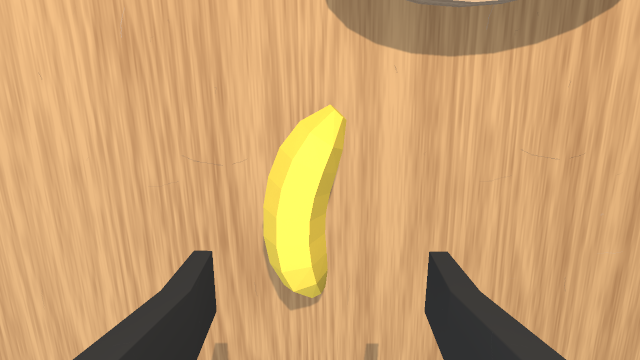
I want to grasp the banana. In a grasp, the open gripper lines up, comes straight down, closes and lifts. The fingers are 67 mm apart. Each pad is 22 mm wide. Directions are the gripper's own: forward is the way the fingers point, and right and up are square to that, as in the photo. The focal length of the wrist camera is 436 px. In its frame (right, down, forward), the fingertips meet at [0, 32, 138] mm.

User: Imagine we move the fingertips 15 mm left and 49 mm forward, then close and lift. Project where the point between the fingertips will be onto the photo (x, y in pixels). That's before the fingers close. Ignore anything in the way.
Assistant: [284, 224]

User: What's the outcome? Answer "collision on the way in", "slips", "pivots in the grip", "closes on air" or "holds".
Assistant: closes on air

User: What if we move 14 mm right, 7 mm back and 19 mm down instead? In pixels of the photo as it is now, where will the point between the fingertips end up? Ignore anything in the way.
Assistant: [366, 346]

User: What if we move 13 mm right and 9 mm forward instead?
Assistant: [358, 268]

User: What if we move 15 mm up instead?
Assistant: [320, 238]

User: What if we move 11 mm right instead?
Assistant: [355, 282]
